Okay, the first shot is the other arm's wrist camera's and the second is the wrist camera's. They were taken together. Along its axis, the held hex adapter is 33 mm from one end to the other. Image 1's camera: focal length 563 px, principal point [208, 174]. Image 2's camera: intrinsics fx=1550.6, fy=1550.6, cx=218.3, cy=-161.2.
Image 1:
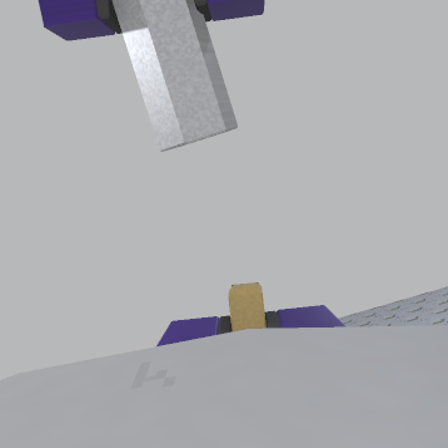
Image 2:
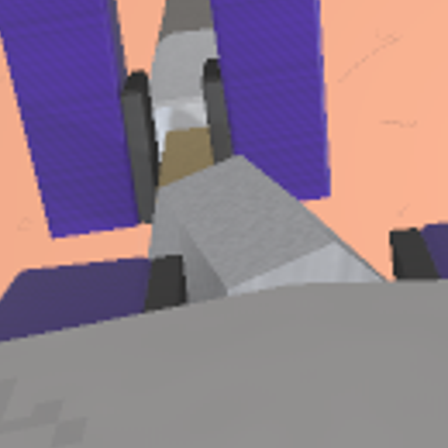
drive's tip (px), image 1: [244, 285]
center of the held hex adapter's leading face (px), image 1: [199, 139]
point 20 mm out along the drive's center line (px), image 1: [232, 180]
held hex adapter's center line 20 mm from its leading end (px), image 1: [165, 30]
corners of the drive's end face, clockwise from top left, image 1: [231, 284], [258, 281], [258, 286], [230, 289]
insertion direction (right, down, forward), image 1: [0.11, 0.99, -0.01]
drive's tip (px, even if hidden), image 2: [188, 231]
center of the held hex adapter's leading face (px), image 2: [225, 241]
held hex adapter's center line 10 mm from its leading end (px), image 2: [248, 271]
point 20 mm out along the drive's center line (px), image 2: [183, 304]
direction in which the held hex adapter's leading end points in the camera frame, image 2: [-0.17, 0.03, 0.98]
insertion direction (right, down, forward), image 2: [0.00, -0.07, 1.00]
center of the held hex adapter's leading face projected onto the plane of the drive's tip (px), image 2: [225, 151]
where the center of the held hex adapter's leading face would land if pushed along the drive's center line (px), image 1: [217, 296]
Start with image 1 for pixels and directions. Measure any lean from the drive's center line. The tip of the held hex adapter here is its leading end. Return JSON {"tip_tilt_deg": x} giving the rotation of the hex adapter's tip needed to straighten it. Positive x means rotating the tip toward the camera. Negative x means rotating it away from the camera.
{"tip_tilt_deg": 4}
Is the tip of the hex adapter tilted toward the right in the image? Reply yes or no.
yes
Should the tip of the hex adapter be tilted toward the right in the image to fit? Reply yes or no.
no
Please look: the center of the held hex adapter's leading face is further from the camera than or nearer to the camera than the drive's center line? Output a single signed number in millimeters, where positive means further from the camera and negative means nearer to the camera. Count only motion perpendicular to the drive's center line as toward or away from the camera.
-7.5
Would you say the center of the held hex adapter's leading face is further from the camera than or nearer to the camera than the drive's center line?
nearer
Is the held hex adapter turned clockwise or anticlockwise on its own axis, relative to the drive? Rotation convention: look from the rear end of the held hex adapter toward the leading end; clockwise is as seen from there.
clockwise
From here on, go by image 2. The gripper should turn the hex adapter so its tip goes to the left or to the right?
So the tip goes to the right.
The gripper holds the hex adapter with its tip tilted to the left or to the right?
The tip is tilted to the left.
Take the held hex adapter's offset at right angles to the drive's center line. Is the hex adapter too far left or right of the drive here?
right
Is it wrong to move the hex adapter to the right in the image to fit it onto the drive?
Yes
